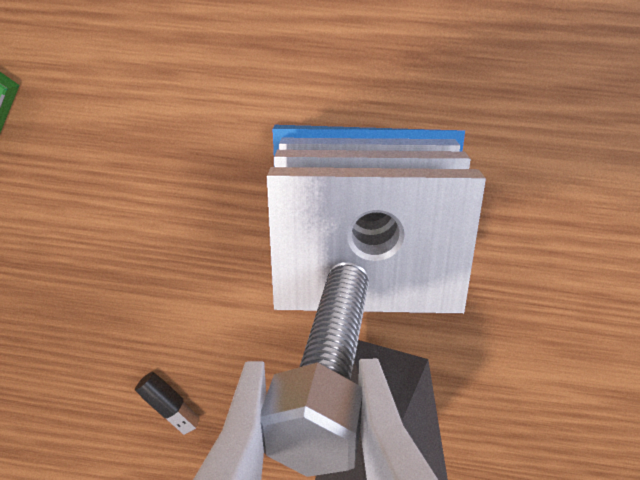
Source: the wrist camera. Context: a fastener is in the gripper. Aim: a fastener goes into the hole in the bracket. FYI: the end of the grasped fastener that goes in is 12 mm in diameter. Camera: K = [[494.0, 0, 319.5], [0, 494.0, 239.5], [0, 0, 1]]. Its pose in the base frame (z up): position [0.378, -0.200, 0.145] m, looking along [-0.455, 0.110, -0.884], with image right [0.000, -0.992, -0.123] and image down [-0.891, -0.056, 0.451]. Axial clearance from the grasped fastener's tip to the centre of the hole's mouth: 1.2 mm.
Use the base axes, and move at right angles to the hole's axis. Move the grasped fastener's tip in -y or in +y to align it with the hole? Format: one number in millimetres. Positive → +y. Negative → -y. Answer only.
-7.0
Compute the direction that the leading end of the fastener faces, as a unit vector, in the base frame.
[0.11, -0.08, -0.99]
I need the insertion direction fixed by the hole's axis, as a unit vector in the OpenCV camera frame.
[0.03, -0.45, 0.89]
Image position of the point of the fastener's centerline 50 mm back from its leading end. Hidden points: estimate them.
(310, 430)
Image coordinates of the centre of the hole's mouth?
(375, 236)
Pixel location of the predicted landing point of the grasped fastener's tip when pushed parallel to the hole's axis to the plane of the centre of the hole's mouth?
(348, 276)
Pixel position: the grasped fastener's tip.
(348, 278)
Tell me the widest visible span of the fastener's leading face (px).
41 px
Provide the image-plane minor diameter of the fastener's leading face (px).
32 px
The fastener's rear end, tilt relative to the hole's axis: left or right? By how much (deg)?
left, 10°
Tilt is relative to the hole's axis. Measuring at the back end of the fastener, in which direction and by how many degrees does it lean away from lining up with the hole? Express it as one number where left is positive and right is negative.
+10°
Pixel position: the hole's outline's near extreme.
(374, 214)
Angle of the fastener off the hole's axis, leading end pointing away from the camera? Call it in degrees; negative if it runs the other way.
-5
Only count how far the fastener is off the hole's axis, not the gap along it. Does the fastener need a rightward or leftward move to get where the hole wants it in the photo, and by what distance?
Rightward, 8.5 mm
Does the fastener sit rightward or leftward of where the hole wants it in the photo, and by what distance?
Leftward, 8.5 mm
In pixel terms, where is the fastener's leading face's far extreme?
(350, 294)
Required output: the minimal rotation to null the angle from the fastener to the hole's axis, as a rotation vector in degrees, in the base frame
[10, 6, 1]
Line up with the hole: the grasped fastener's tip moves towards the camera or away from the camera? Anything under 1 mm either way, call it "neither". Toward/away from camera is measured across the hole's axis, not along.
towards
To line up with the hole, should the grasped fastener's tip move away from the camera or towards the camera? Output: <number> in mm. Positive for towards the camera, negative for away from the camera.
11.9
